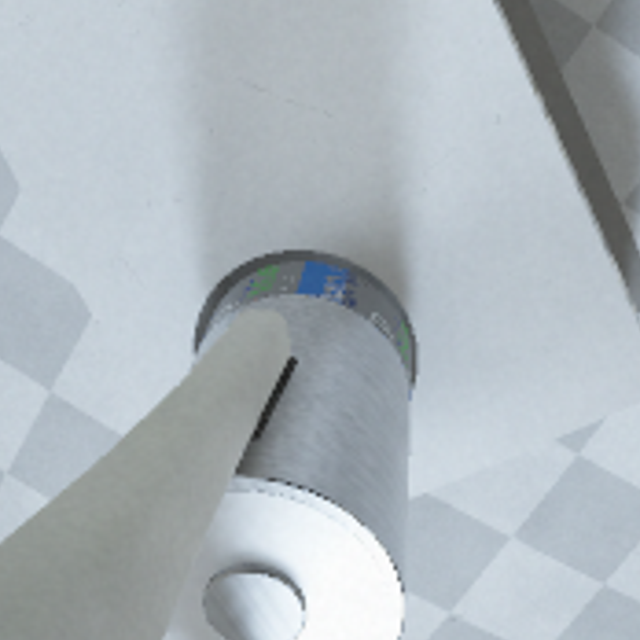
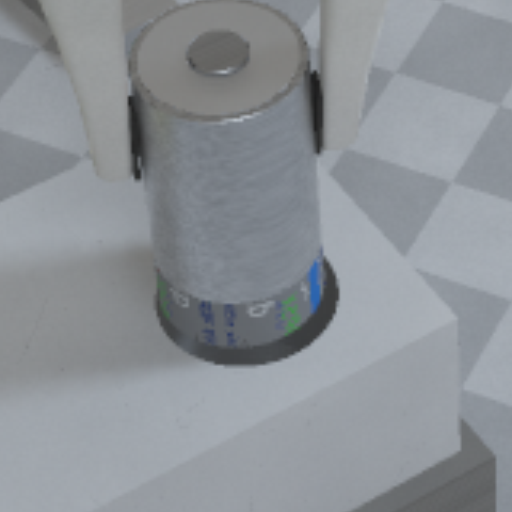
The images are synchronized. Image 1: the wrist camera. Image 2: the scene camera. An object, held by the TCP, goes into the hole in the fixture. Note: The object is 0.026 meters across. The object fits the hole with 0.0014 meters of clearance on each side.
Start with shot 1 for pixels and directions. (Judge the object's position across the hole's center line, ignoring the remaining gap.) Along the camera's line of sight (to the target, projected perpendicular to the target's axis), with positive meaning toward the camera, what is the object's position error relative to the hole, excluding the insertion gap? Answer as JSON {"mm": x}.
{"mm": 0.9}
